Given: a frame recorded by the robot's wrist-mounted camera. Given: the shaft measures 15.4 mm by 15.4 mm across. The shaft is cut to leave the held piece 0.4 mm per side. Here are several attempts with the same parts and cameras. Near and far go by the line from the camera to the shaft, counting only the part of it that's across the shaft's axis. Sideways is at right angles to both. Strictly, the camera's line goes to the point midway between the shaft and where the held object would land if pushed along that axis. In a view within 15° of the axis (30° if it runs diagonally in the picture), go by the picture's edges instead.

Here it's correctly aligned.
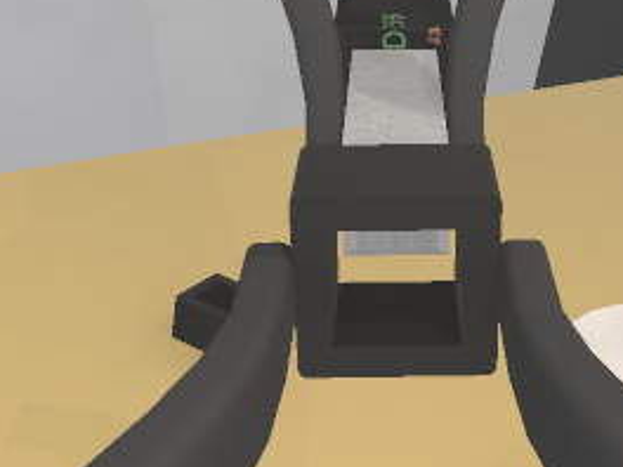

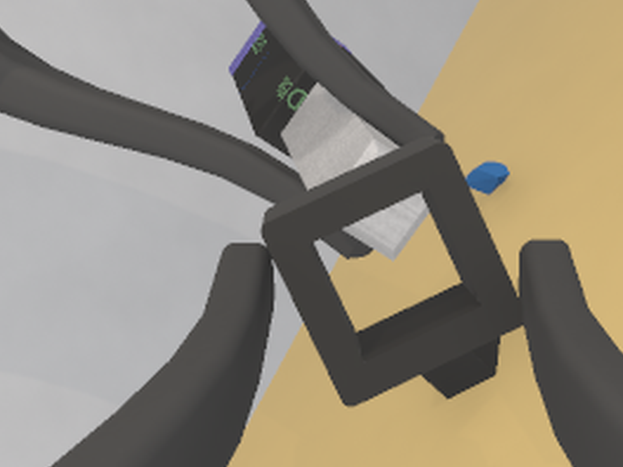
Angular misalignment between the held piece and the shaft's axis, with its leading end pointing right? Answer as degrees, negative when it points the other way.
7
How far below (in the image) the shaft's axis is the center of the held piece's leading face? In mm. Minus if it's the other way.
-2.0
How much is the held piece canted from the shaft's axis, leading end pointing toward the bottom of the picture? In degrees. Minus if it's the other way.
12
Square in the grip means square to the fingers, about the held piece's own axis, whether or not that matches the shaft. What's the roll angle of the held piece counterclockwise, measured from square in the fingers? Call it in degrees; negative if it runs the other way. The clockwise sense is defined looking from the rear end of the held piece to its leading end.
24

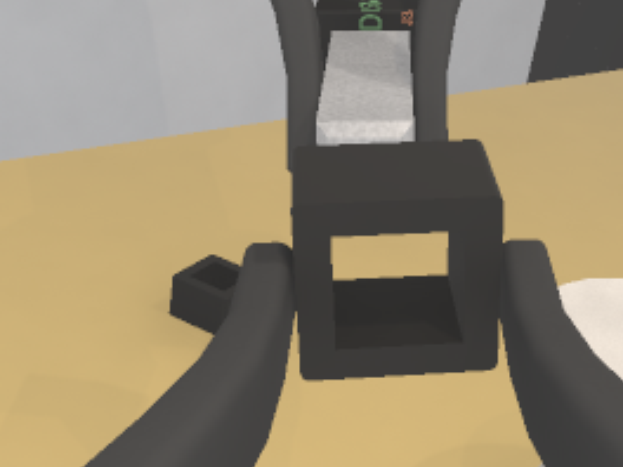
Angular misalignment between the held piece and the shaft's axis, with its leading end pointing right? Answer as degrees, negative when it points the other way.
-4
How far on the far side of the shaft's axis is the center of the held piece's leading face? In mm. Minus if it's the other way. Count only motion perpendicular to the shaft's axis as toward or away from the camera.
-2.7
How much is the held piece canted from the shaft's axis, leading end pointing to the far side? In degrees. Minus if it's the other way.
-3
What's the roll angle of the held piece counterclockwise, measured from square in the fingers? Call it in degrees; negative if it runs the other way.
0

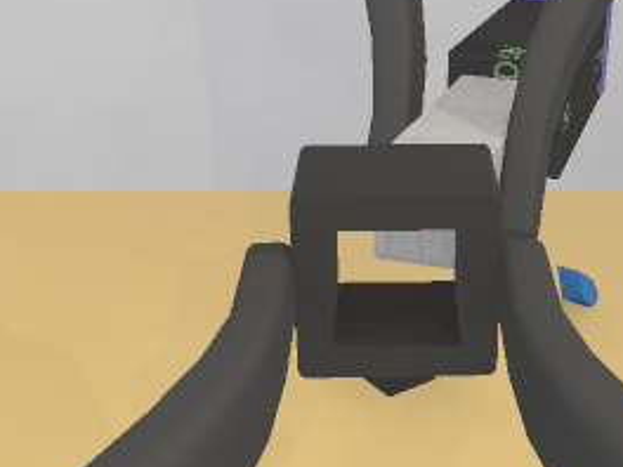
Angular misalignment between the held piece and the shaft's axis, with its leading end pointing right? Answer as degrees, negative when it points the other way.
-17
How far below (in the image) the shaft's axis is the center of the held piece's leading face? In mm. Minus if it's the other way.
-0.1
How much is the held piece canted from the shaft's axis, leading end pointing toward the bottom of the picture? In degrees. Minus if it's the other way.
-5
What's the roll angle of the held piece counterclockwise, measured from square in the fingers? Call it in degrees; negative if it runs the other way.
0

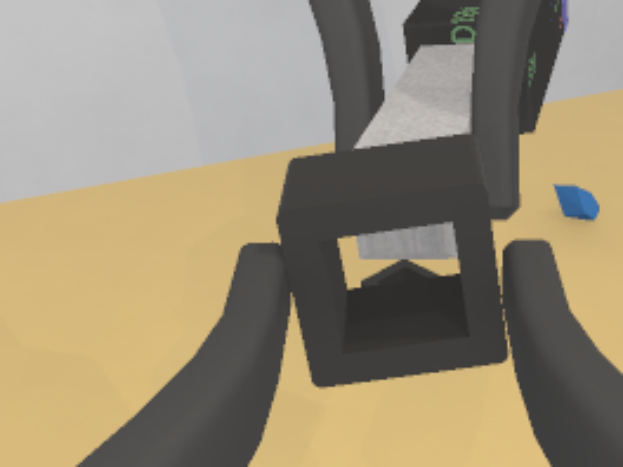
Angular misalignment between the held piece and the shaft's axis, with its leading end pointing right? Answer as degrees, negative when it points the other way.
-11
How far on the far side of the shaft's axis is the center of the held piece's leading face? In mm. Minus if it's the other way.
0.2
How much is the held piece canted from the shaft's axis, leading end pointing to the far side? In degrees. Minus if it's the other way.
7
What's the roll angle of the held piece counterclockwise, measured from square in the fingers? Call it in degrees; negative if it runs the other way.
8

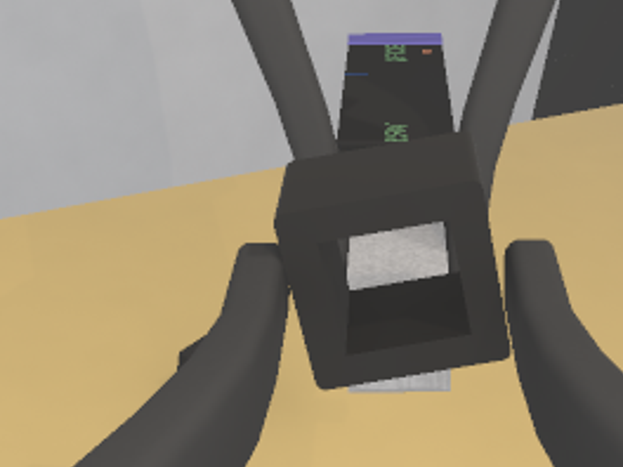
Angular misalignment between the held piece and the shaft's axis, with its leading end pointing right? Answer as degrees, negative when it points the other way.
0
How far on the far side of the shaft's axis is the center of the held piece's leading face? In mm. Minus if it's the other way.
-20.4
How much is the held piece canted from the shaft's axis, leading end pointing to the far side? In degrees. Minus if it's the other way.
0
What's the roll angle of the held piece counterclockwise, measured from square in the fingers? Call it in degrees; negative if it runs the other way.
10

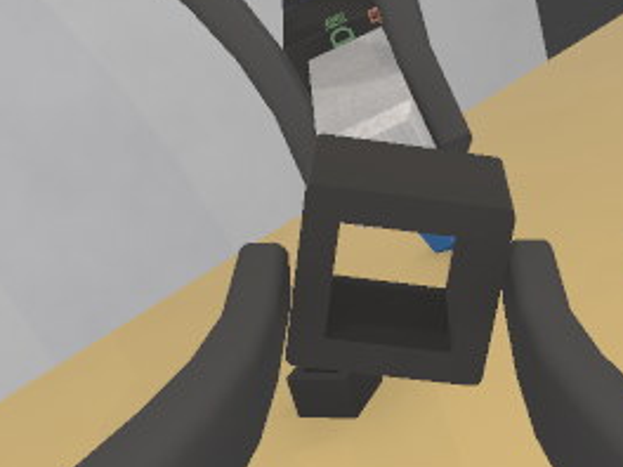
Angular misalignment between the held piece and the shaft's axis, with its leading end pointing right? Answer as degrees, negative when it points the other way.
6
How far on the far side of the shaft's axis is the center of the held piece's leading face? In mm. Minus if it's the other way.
4.1
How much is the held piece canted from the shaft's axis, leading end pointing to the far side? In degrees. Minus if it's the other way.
-3
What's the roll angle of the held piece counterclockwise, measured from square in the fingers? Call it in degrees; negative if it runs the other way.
-9

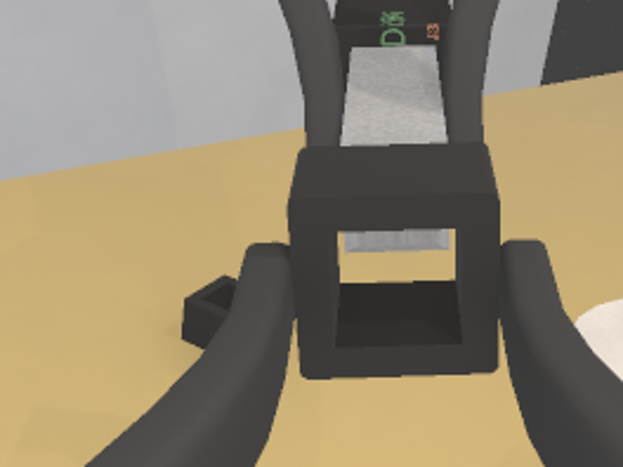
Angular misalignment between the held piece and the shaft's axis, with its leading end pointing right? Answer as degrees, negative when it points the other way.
0
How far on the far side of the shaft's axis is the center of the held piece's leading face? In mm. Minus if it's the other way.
0.4
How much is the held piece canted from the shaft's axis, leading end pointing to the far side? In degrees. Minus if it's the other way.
0
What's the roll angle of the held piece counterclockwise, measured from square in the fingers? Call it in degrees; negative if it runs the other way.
1
